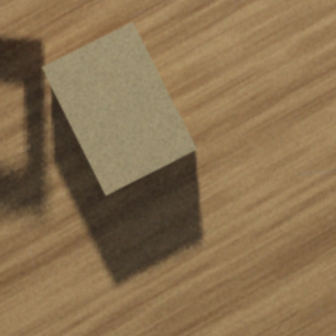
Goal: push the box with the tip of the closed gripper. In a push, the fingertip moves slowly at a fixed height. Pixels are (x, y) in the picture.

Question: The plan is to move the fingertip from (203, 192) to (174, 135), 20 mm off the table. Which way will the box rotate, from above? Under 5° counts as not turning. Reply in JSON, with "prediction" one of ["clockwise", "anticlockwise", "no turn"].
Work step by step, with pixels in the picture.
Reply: In the picture, it goes mostly up.
The center of mass is at (120, 108).
The push's line passes right of the center of mass.
Pushing up, right of the center of mass, turns it counterclockwise.
Answer: {"prediction": "anticlockwise"}
